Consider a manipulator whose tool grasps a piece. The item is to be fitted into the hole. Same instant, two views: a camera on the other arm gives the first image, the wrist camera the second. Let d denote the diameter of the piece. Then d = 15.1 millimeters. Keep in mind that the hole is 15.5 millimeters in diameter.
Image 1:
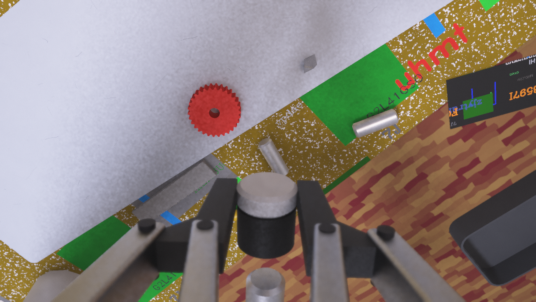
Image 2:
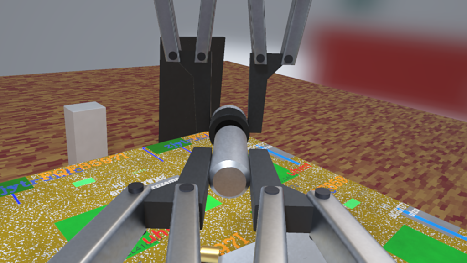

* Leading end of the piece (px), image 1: (266, 278)
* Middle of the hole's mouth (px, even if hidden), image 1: (265, 241)
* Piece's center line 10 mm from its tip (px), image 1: (264, 297)
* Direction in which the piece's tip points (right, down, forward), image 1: [0.04, -0.90, -0.44]
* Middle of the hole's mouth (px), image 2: (229, 134)
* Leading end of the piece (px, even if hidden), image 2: (230, 139)
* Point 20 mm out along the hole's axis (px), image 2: (229, 146)
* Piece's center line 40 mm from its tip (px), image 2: (229, 178)
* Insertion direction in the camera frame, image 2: [-0.01, -0.29, 0.96]
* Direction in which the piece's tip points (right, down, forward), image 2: [0.01, -0.33, 0.94]
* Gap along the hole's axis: 15.6 mm
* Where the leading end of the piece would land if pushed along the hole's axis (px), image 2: (230, 130)
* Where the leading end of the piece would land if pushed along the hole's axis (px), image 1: (266, 244)
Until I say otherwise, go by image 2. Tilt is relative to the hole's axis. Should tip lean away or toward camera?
away
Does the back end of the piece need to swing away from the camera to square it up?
No
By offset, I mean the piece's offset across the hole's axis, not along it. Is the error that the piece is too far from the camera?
No
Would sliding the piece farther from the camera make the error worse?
No
